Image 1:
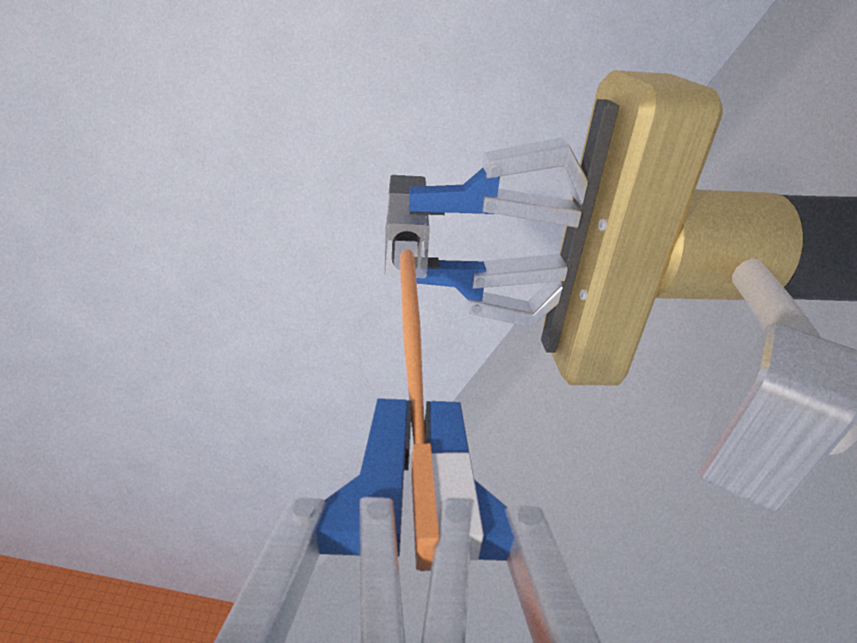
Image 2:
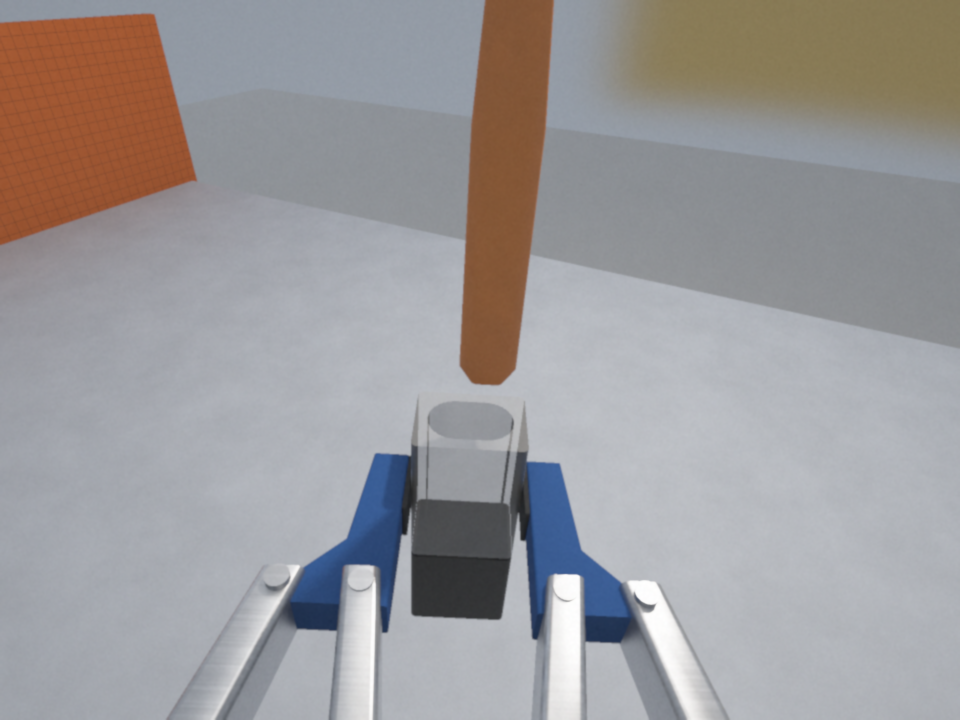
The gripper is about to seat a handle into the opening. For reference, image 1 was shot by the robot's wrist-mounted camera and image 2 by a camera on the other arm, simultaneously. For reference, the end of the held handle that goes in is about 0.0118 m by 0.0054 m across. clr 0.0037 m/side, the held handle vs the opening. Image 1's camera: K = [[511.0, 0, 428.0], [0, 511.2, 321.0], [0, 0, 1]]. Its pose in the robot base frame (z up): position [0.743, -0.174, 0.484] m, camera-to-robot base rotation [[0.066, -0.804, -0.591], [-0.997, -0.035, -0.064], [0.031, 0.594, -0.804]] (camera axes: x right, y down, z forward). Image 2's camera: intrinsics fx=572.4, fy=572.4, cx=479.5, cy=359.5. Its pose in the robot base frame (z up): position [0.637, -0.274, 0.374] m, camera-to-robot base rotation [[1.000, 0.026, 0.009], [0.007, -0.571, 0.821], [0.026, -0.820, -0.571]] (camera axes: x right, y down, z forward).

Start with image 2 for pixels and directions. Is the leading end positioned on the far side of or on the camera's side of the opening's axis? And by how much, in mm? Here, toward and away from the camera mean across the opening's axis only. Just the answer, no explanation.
0.1 mm to the far side
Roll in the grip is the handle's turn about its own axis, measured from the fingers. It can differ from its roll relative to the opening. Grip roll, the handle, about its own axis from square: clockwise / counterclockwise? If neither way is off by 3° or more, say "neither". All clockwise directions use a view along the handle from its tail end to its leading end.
neither
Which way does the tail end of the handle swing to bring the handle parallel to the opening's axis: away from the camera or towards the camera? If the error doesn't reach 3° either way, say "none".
none
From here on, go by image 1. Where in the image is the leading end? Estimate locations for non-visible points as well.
x=406, y=258
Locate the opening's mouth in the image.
x=406, y=251
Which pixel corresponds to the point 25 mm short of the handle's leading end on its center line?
x=408, y=289
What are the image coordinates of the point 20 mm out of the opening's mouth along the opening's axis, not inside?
x=406, y=274
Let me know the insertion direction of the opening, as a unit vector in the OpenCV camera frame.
[-0.03, -0.56, 0.83]
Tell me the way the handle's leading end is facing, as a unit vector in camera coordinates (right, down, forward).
[-0.07, -0.57, 0.82]
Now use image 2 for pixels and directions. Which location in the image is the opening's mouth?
x=470, y=420
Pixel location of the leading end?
x=486, y=380
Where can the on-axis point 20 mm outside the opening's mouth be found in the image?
x=476, y=345
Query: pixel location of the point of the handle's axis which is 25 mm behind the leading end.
x=495, y=275
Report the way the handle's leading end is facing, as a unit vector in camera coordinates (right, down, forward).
[-0.06, 0.80, 0.60]
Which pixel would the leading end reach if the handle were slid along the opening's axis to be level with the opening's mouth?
x=482, y=420
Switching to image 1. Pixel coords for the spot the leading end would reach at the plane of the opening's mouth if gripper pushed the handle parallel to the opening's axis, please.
x=406, y=246
